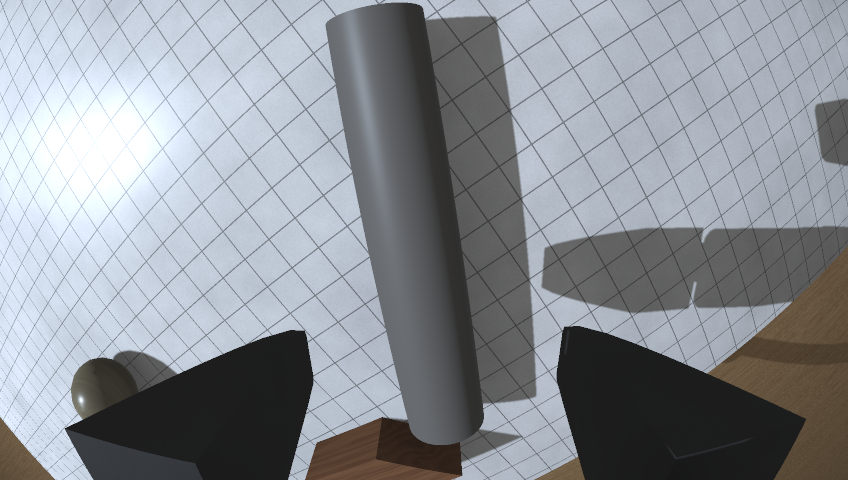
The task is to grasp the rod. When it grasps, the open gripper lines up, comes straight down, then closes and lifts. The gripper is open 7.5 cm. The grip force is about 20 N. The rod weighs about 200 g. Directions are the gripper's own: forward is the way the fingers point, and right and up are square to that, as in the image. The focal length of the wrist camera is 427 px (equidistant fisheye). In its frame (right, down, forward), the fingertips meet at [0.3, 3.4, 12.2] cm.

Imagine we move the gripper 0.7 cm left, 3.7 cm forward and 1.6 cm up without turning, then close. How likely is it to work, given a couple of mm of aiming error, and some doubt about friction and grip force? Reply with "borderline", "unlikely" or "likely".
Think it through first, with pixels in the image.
Open fingertips: [312, 264] and [518, 261]
Their height above the table: 4.5 cm
Way in: clear.
Between the pads: nothing. They close 0.6 cm short of it.
Answer: unlikely
